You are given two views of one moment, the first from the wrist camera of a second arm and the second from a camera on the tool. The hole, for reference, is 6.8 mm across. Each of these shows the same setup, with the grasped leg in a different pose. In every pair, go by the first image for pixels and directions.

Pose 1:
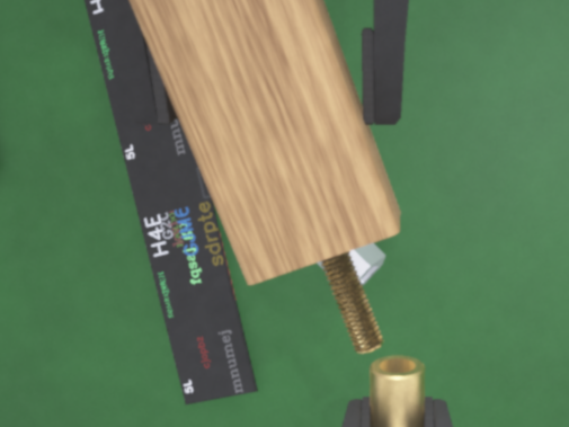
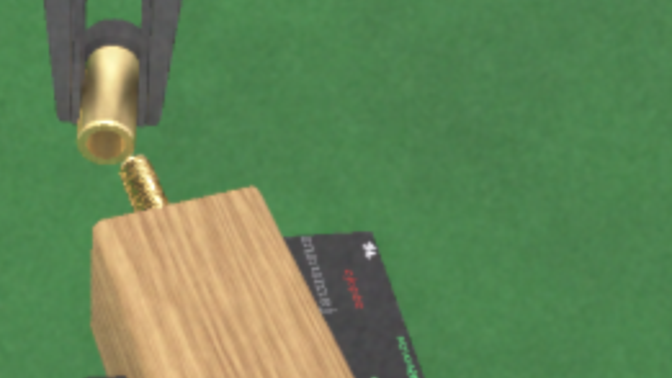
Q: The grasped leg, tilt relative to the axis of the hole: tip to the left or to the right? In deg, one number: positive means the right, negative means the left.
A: 19
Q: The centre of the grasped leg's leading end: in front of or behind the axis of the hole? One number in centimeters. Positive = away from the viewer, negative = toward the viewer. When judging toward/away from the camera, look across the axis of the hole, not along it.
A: 0.24
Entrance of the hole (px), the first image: (397, 365)
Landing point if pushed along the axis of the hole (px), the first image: (370, 360)

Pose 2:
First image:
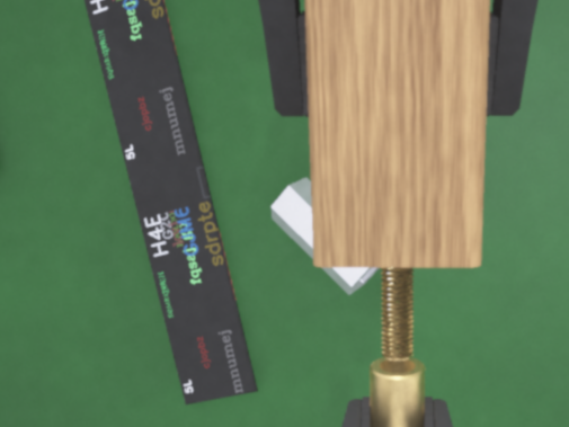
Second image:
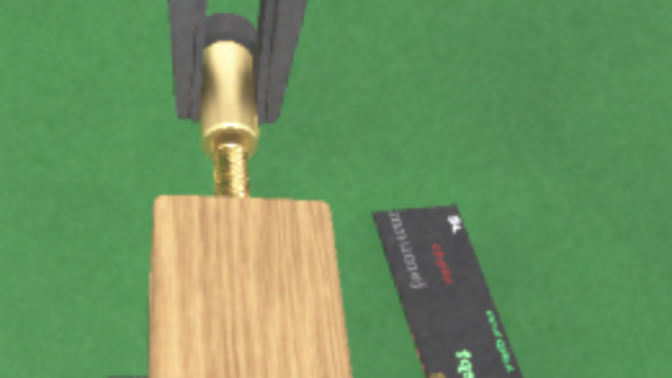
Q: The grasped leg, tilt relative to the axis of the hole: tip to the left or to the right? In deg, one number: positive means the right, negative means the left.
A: 0
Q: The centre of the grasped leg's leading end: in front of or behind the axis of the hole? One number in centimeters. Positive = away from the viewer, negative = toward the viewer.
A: 0.00
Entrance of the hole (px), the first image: (397, 365)
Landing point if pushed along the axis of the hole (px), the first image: (397, 365)
